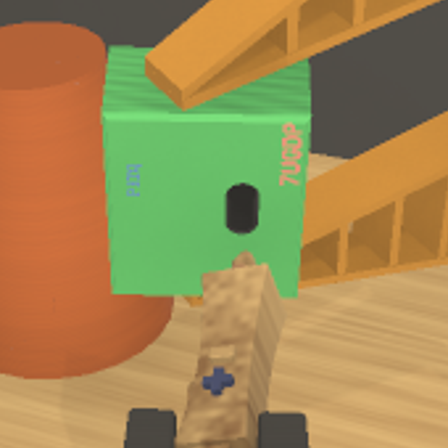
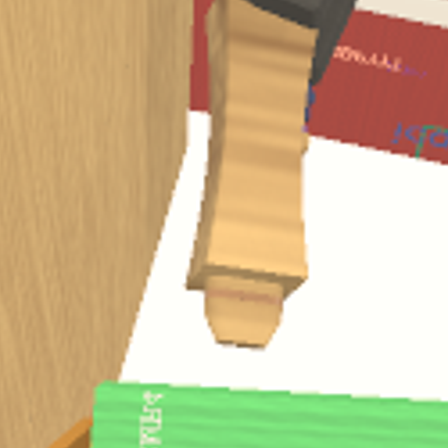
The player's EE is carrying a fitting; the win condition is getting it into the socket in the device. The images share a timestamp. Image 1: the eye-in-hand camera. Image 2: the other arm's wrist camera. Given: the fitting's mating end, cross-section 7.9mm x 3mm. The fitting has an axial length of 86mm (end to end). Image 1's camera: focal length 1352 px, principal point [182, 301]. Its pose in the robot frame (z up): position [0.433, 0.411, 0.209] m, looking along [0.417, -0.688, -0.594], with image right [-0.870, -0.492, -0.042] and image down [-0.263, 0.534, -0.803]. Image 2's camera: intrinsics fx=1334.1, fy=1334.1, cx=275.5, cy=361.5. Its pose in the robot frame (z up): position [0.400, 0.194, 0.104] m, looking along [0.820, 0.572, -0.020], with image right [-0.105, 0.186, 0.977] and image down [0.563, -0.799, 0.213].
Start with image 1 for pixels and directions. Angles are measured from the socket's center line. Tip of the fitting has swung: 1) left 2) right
2
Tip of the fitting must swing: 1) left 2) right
1
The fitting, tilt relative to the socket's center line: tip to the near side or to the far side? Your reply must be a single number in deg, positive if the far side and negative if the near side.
0
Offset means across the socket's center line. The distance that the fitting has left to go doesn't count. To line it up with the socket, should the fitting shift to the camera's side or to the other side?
the camera's side
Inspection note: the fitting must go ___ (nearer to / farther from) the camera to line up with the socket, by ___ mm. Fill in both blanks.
Nearer to, 5.8 mm
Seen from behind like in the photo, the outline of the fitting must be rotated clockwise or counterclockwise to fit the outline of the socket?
clockwise
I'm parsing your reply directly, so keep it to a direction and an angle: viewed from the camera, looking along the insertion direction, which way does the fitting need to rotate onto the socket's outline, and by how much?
clockwise 18°
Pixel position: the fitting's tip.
[249, 263]
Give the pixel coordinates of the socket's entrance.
[242, 209]
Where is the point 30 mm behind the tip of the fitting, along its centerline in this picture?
[226, 426]
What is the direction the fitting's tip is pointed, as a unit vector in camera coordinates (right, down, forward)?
[0.13, -0.71, 0.69]
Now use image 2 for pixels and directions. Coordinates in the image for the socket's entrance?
[296, 401]
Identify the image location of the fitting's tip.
[241, 344]
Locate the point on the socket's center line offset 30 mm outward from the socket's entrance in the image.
[314, 108]
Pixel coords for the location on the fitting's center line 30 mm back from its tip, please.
[260, 64]
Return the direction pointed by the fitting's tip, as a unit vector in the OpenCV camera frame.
[-0.06, 0.97, -0.23]
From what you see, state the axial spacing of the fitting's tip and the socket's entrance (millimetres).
5.1 mm
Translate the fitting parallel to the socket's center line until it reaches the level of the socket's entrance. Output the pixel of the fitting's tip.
[237, 396]
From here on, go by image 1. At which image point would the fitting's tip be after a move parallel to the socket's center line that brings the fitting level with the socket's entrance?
[249, 239]
